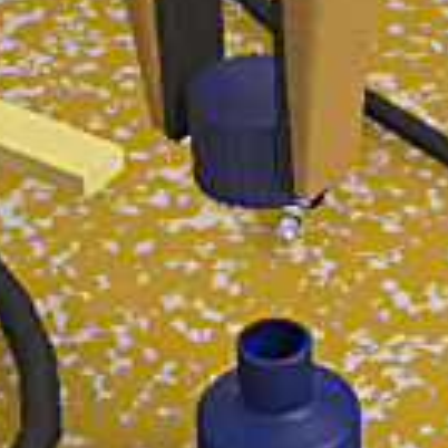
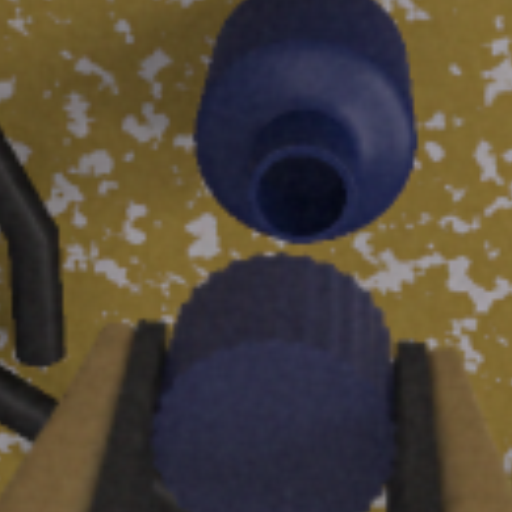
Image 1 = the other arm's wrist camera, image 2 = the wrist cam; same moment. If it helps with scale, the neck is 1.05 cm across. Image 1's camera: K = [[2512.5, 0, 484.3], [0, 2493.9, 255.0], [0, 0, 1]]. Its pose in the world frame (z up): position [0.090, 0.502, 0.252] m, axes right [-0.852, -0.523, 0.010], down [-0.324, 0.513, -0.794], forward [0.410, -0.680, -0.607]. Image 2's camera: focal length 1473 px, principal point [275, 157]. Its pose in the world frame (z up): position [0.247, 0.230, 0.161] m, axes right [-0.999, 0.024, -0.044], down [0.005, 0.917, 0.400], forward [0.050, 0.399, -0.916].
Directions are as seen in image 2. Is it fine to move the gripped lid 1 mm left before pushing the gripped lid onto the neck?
Not yet. That move goes the wrong way. Move the gripped lid 1 mm right. Then slide it straight on.
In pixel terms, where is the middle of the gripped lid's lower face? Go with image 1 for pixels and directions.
[259, 171]
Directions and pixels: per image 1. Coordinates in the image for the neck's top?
[273, 340]
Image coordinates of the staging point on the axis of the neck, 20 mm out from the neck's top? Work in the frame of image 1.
[267, 223]
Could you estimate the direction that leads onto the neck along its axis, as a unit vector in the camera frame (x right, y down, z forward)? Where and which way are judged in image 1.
[-0.01, 0.79, 0.61]
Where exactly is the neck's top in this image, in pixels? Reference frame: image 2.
[301, 196]
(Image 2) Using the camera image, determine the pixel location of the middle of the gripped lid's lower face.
[281, 351]
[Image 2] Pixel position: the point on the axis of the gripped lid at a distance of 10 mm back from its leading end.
[275, 423]
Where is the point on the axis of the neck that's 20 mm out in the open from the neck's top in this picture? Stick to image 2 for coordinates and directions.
[294, 298]
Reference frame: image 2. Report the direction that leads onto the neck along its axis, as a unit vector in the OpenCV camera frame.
[0.04, -0.40, 0.92]
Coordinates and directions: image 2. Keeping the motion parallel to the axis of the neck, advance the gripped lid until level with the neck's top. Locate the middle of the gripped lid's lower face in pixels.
[293, 197]
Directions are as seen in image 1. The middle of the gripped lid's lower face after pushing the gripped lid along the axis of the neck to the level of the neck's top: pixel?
[268, 338]
